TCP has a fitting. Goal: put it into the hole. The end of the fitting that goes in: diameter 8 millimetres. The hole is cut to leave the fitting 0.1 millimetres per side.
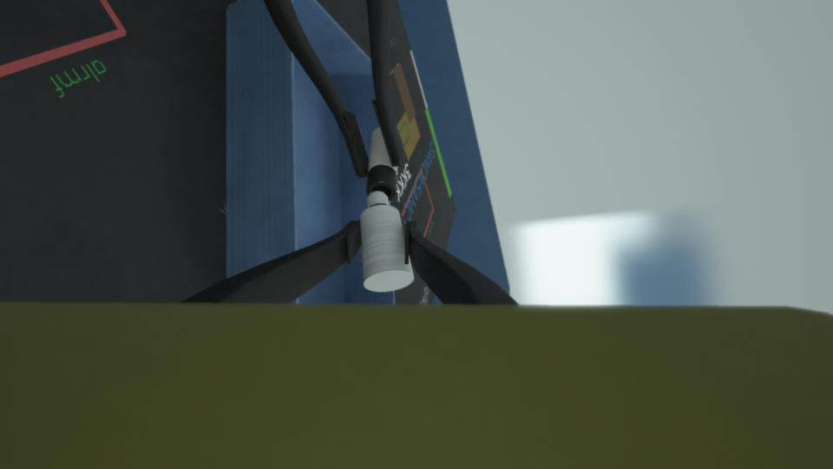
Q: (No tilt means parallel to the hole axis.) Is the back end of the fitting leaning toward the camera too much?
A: No
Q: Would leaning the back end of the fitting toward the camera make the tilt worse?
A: No
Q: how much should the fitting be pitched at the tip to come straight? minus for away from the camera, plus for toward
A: -7°
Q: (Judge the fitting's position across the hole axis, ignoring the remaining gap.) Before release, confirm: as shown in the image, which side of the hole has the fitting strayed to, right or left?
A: Left
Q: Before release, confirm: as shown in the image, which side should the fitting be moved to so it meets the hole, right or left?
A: Right
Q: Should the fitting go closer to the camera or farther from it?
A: Farther
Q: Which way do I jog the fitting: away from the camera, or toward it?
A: away
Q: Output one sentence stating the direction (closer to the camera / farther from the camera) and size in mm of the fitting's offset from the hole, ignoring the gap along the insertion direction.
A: The fitting is 9.4 mm closer to the camera.
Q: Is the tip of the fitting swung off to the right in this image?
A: No.
